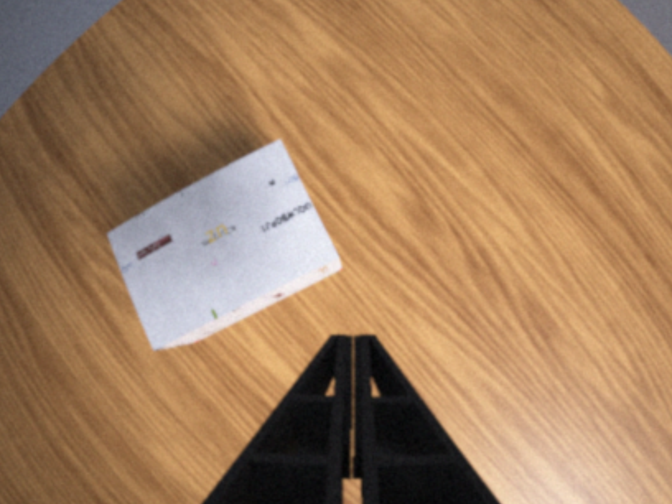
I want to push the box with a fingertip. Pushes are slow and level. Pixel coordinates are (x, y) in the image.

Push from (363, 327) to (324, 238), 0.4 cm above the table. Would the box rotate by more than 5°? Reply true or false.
true
